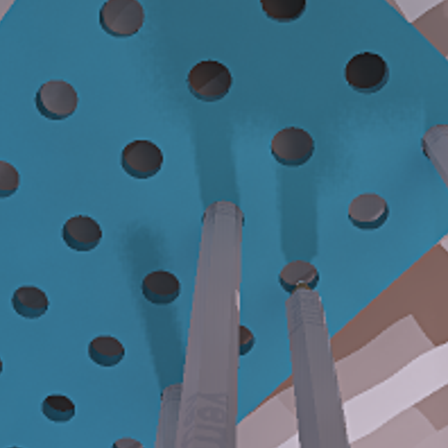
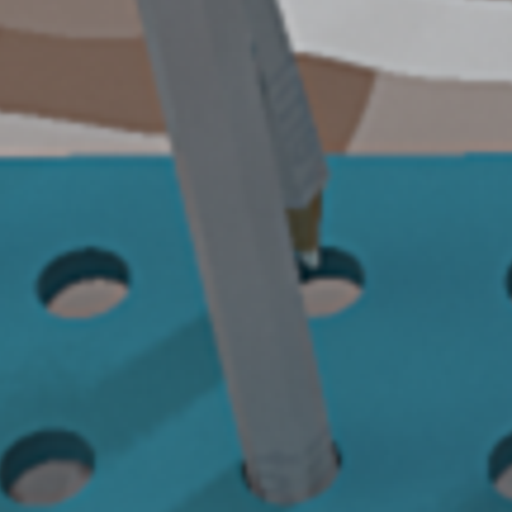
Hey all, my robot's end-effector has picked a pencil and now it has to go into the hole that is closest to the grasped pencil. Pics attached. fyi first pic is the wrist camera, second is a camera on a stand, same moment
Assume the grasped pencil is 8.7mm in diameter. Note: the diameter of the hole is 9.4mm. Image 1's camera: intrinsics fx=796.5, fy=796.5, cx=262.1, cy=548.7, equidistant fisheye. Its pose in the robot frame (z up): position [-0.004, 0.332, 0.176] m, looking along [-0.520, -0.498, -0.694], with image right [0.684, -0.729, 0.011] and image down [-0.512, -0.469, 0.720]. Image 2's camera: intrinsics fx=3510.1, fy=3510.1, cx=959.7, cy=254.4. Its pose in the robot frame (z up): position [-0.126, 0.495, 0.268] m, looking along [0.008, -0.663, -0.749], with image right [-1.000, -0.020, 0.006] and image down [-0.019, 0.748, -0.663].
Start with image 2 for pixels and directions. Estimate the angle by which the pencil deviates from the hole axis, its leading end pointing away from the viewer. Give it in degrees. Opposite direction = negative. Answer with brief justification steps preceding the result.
If it were straight, the pencil would be seen about 42° from end-on
It's seen about 41° from end-on
Its back end leans 42 - 41 = 1° toward the viewer, so its leading end points away from the viewer
So: 1
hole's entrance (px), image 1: (299,278)
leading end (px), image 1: (300,281)
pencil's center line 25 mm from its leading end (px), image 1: (307,327)
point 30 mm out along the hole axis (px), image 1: (306,342)
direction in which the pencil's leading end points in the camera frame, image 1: [-0.02, -0.67, 0.74]
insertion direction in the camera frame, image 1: [-0.01, -0.72, 0.69]
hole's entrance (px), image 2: (317,280)
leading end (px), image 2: (312,265)
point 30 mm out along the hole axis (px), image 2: (275,70)
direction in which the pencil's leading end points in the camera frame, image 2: [0.05, 0.63, 0.78]
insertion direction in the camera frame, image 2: [-0.01, 0.66, 0.75]
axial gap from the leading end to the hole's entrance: 2.2 mm
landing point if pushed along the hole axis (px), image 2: (315,279)
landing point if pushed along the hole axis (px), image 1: (300,277)
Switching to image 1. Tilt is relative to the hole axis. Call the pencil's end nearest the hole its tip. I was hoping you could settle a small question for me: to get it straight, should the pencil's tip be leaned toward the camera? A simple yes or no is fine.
Yes
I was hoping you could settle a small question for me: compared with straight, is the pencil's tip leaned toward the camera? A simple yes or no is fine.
No
